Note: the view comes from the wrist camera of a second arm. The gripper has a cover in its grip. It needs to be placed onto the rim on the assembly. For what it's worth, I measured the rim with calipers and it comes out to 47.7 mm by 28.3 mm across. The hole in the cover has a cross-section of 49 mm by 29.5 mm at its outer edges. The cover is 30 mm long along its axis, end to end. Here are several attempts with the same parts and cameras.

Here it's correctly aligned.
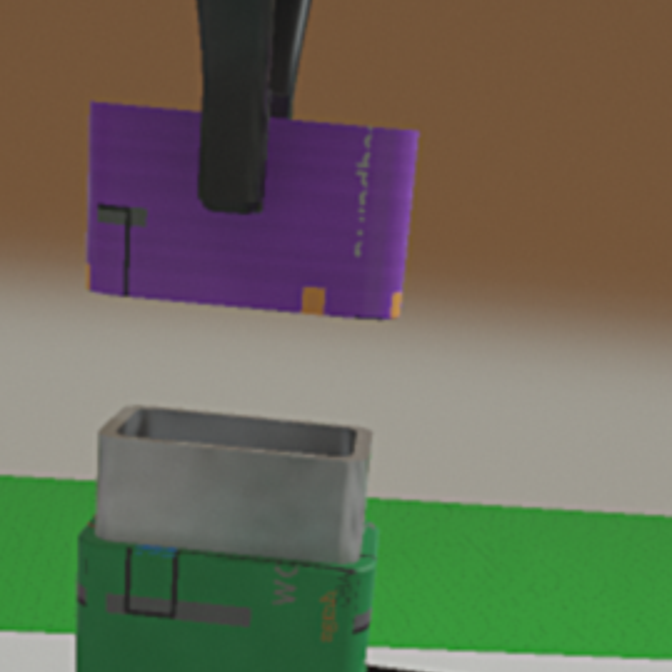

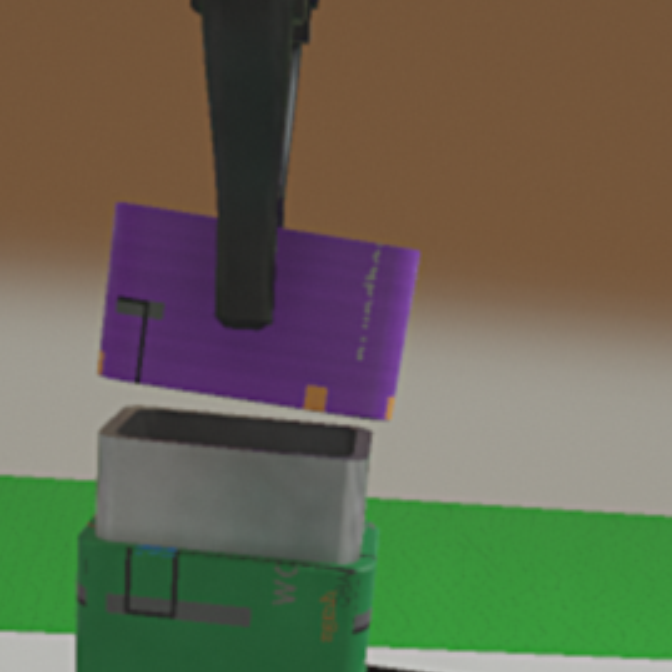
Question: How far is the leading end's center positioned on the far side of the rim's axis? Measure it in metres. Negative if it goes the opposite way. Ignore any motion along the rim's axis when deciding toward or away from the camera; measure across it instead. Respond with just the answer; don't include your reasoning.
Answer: +0.0070

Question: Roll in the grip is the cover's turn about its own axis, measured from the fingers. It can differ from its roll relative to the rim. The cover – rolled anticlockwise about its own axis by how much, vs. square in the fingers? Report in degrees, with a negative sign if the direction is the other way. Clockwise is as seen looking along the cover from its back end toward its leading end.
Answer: 0

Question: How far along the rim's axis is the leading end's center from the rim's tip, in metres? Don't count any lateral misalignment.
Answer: 0.0058 m

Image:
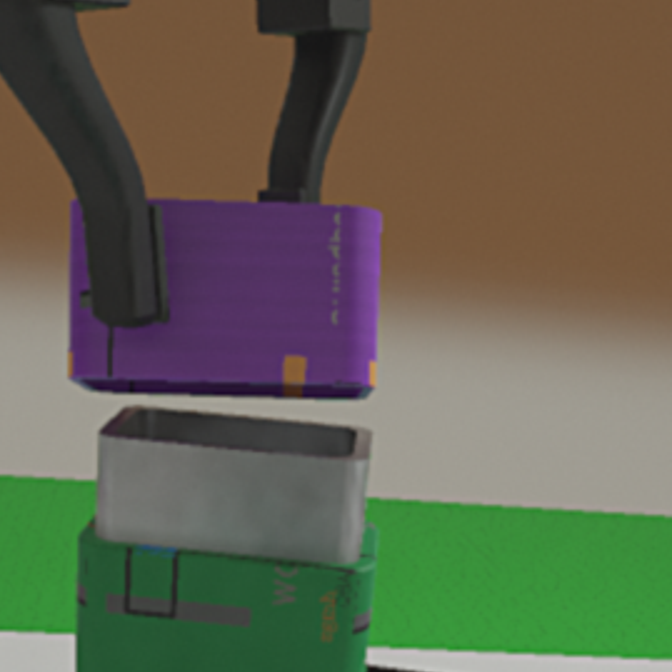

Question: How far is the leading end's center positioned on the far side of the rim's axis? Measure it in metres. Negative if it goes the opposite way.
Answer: +0.0004

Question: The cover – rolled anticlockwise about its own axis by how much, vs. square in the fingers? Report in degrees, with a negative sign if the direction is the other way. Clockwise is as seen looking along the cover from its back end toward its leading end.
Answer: +31

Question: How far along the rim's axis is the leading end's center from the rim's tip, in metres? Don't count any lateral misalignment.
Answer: 0.0073 m
